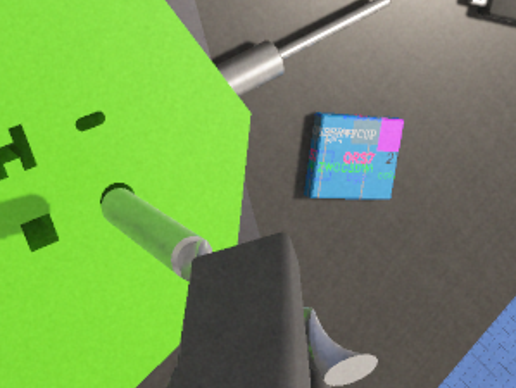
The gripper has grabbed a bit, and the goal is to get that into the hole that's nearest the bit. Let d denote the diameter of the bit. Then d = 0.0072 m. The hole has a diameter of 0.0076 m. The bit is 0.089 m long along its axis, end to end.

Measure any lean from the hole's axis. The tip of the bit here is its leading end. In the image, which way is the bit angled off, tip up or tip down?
Tip down
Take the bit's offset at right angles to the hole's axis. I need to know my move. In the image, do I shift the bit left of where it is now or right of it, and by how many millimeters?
Right of it, 4 mm
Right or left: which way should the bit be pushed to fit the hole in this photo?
It should be pushed to the right.
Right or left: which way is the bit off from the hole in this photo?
It's off to the left.
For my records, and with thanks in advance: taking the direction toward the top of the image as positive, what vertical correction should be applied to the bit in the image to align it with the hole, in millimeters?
-2 mm
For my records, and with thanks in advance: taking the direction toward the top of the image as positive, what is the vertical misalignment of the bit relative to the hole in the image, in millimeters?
+2 mm
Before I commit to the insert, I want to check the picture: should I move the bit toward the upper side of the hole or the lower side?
Move it toward the lower side in the picture.
